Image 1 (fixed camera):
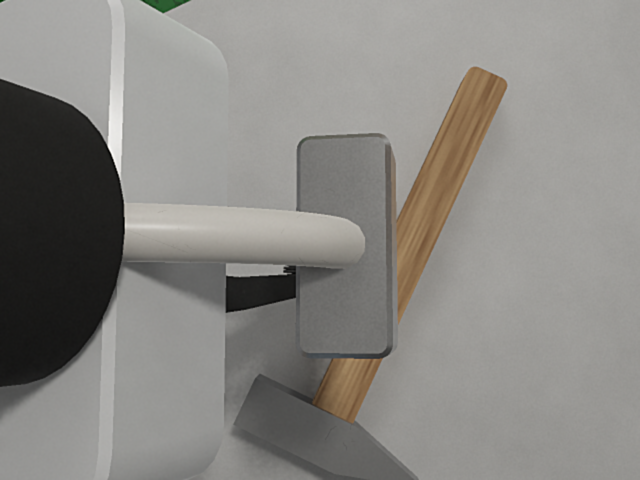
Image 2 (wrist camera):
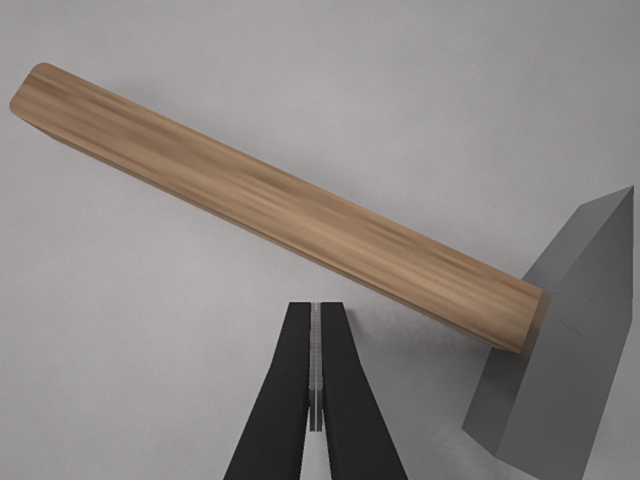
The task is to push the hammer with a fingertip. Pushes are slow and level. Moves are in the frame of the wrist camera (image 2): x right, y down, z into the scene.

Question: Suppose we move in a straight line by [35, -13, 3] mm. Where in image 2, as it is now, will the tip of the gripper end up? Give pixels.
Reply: [429, 276]

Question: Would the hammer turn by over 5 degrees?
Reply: Yes
